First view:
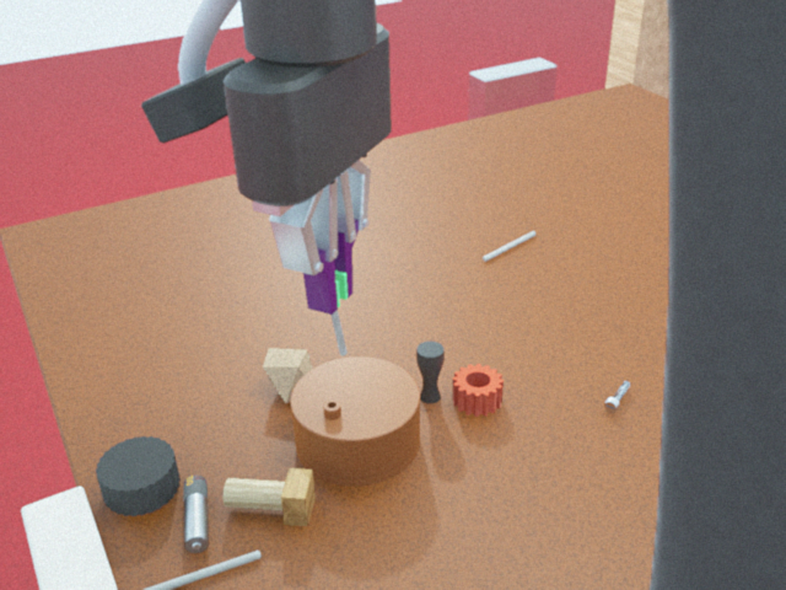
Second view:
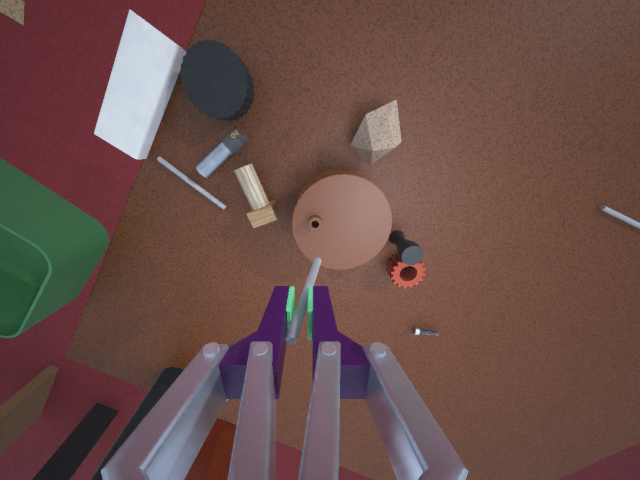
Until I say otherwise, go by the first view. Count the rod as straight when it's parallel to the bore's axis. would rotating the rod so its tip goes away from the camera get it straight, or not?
no
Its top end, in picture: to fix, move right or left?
right
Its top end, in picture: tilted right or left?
left
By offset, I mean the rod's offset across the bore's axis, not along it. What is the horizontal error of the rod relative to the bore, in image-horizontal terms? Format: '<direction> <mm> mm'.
right 9.4 mm
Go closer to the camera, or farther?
Farther.
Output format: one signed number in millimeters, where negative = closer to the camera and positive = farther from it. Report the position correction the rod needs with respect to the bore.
3.8
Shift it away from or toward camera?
Away
